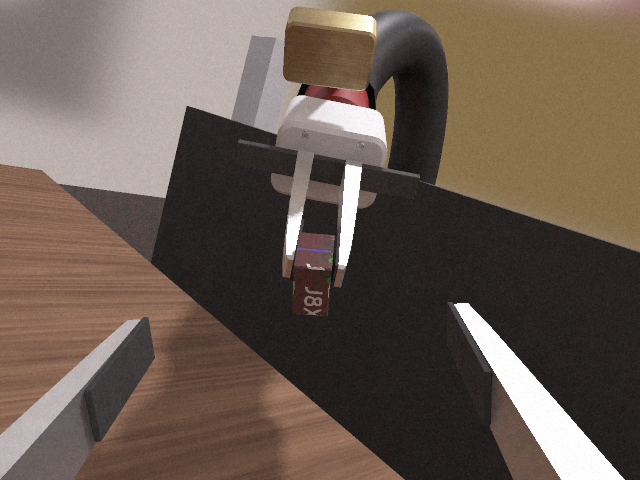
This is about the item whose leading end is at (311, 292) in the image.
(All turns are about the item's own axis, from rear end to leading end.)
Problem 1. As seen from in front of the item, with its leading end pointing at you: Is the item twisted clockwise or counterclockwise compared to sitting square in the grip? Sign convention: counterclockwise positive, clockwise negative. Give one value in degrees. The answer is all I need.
7
